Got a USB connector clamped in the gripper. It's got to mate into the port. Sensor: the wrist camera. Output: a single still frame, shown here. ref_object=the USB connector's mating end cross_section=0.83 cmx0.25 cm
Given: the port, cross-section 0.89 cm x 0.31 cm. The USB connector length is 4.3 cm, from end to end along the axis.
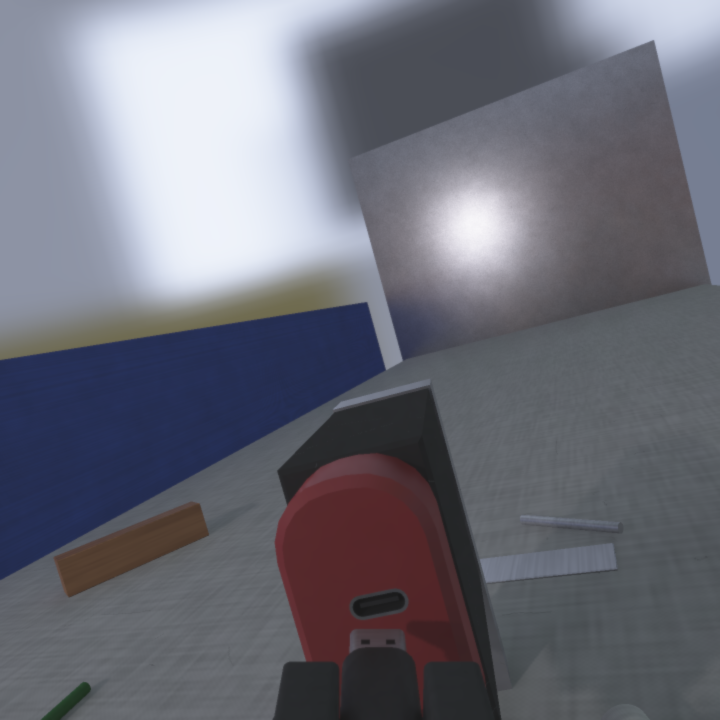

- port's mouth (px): (378, 604)
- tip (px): (377, 635)
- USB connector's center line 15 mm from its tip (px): (380, 710)
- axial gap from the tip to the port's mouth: 8.4 mm
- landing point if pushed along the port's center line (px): (382, 607)
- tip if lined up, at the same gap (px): (373, 631)
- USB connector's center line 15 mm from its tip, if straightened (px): (365, 698)
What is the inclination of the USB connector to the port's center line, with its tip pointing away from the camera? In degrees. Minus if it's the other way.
-5
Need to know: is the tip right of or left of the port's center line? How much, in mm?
right, 0.7 mm
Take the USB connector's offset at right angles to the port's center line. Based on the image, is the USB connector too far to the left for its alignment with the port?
No
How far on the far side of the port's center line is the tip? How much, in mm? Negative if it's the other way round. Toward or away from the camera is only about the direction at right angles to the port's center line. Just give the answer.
0.4
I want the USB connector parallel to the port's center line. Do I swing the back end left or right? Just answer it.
left
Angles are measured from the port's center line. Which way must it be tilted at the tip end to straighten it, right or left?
right
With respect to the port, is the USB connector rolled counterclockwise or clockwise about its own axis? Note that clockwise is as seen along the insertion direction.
clockwise
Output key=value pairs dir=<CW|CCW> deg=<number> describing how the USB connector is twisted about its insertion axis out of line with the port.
dir=CW deg=16
